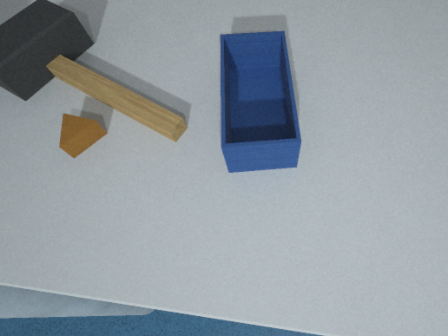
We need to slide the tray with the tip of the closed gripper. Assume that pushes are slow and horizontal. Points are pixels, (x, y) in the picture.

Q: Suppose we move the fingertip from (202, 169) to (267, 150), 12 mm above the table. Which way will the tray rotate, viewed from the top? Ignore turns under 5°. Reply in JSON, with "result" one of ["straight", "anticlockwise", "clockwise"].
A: {"result": "anticlockwise"}
